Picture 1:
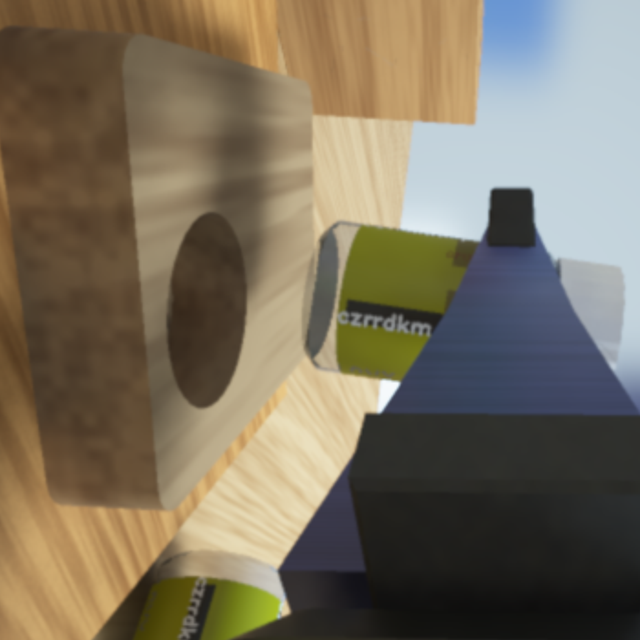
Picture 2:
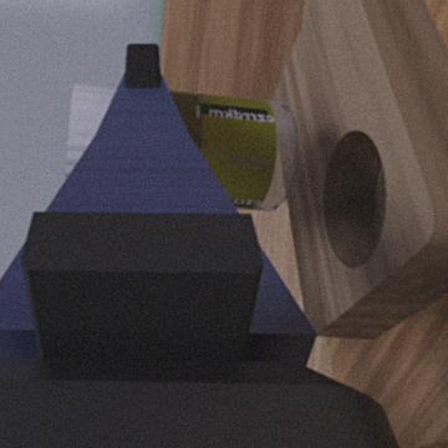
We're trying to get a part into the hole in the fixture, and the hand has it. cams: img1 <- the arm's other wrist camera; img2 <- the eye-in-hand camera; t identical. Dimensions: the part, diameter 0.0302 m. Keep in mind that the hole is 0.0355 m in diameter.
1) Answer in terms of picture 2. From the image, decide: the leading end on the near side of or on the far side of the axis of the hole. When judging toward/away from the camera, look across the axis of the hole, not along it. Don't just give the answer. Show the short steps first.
Picture 2: leading end at (279, 157), hole at (350, 198)
Picture 1: leading end at (321, 294), hole at (212, 310)
Let g be the gap along the axis, d the offset away from picture 2's camera, and s the offset downward in picture 2
s ≈ -9.7 mm
In picture 2 it looks 18.4 mm out along the axis: 0.91 g + 0.41 d + 0.02 s = 18.4
In picture 1 it looks -4.6 mm across the axis (down is positive): -0.95 d - 0.31 s = -4.6
Solving: g = 16.8 mm, d = 8.0 mm
Answer: Far side

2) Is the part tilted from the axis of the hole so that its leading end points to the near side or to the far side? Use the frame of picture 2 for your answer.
Far side

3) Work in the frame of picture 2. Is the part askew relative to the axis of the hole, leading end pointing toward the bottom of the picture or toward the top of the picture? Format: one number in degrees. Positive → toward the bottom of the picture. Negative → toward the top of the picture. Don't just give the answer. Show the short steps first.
Leading end at (279, 157)
50 mm back along its center line: (98, 140)
If it were straight, that would be at (98, 145)
The difference has a component of 4.4 px toward the top of the picture
At about 3.68 px/mm, that's 4.4 / 3.68 = 1.2 mm
Its rear end leans asin(1.2 / 50) = 1° that way, so its leading end points toward the bottom of the picture
Answer: +1
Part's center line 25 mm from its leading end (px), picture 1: (445, 312)
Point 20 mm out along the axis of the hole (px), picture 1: (322, 317)
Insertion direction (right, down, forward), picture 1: [-1.00, -0.06, -0.02]
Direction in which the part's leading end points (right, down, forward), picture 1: [-0.99, -0.15, -0.01]
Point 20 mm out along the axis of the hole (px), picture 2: (274, 193)
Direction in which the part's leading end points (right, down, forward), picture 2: [0.99, 0.09, 0.10]
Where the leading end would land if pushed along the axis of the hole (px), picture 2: (339, 161)
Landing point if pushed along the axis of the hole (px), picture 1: (237, 289)
